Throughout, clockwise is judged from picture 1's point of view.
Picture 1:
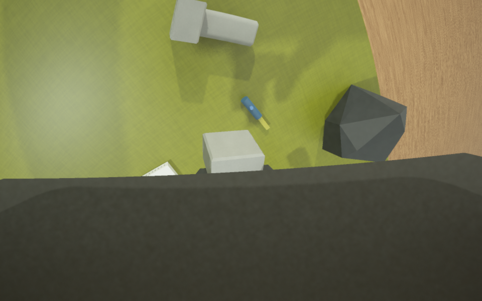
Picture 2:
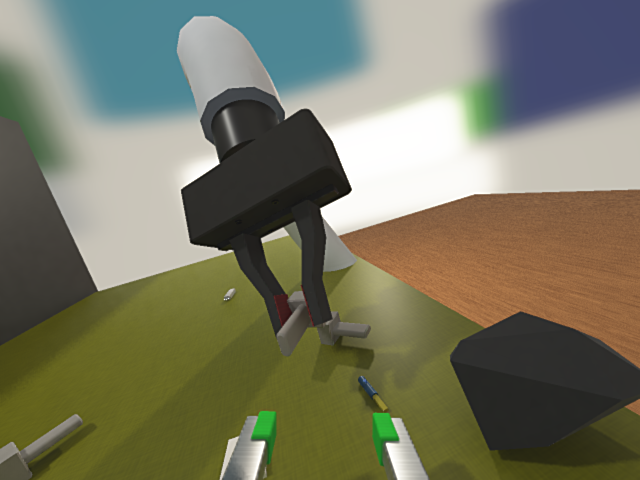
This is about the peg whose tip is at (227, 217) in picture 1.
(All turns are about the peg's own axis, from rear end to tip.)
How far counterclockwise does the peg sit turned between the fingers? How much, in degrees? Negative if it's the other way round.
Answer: 13
